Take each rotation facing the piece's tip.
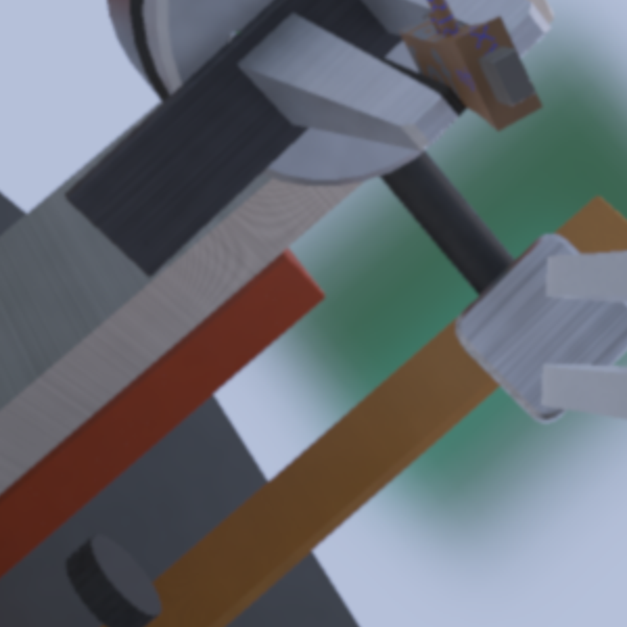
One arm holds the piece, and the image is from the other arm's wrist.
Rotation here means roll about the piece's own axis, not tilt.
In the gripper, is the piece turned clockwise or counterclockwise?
clockwise
